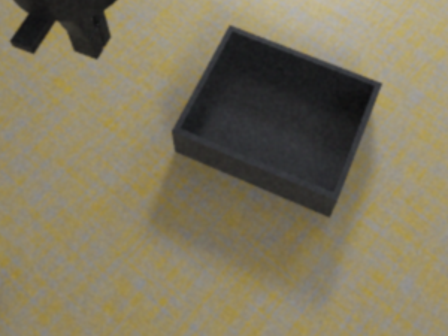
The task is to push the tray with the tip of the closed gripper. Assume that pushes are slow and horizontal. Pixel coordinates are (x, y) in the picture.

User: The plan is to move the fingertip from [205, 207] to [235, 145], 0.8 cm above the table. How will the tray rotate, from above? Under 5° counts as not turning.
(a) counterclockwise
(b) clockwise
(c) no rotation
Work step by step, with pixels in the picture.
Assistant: In the picture, it goes mostly up.
The center of mass is at [277, 121].
The push's line passes left of the center of mass.
Pushing up, left of the center of mass, turns it clockwise.
Answer: b
